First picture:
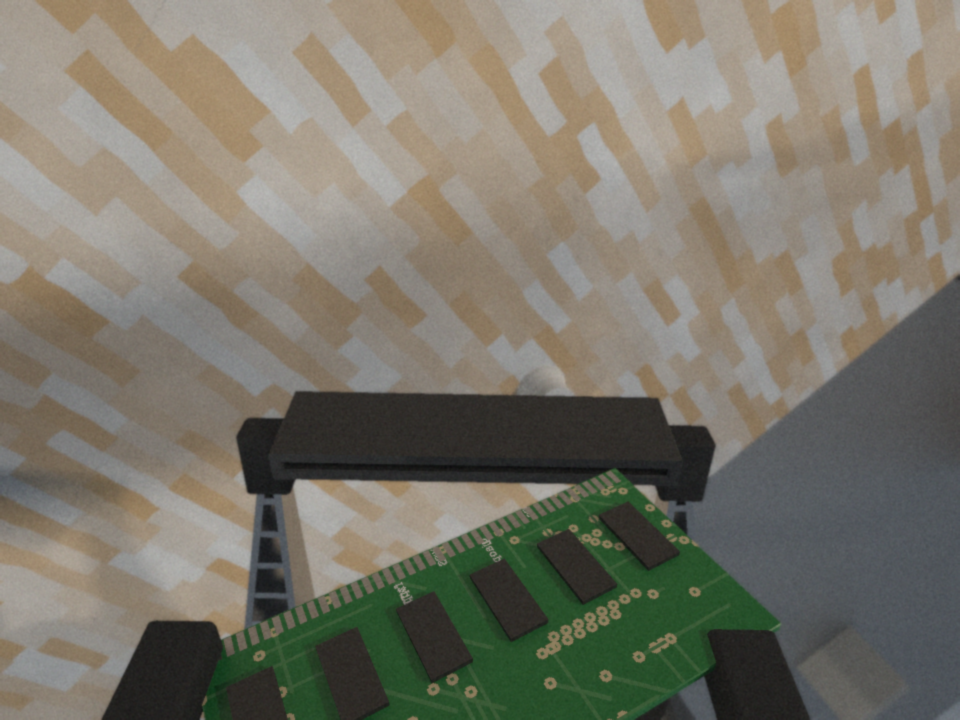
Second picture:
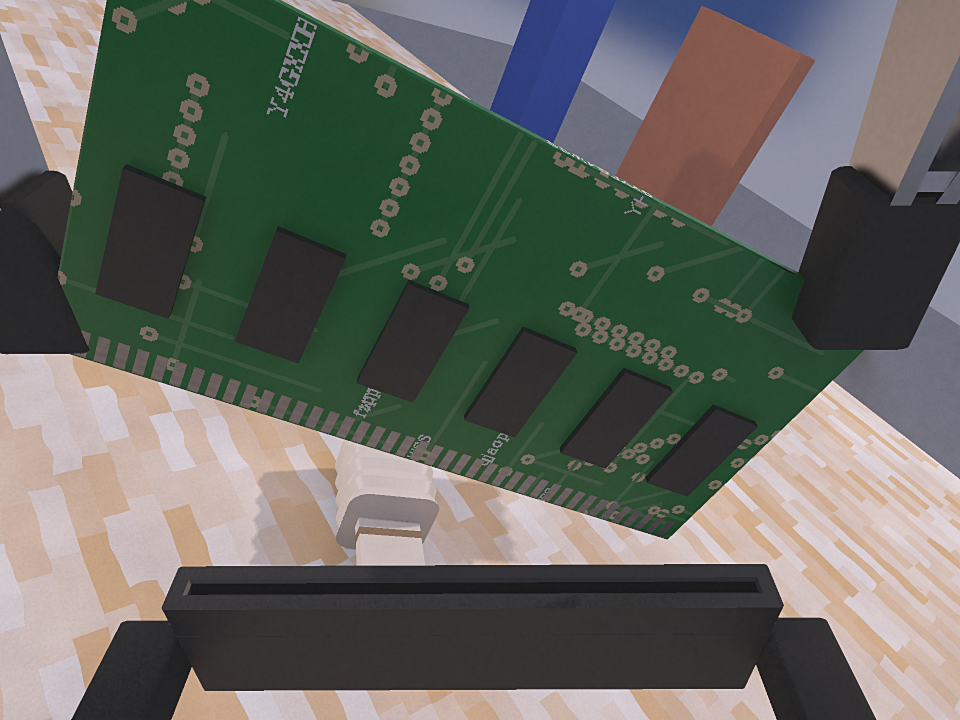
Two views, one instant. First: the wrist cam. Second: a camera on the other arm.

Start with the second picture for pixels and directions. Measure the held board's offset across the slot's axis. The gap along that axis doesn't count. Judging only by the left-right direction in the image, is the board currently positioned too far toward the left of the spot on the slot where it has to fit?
Yes

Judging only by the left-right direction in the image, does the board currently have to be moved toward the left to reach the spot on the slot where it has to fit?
No

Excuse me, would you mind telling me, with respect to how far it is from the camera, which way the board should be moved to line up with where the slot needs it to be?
Nearer the camera

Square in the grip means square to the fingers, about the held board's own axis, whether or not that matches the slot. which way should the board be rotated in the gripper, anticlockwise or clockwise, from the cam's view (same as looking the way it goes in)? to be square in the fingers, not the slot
clockwise

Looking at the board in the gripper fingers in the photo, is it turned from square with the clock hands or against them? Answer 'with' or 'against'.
against

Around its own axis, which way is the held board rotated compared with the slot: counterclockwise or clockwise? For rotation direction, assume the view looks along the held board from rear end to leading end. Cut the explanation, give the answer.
counterclockwise

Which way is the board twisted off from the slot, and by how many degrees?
Counterclockwise, 4.0°

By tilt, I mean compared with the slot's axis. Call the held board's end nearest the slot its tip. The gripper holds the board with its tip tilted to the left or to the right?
The tip is tilted to the left.
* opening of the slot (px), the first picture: (475, 470)
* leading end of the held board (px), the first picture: (431, 550)
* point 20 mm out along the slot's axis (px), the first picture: (474, 539)
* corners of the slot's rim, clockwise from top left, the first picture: (290, 463), (660, 470), (659, 476), (291, 470)
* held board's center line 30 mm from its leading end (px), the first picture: (511, 682)
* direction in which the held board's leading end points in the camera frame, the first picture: [-0.47, -0.46, 0.76]
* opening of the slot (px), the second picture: (472, 586)
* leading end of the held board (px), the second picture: (407, 455)
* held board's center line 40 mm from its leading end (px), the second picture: (571, 194)
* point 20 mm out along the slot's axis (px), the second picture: (470, 496)
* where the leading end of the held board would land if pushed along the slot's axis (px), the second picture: (419, 572)
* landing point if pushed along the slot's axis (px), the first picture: (438, 461)
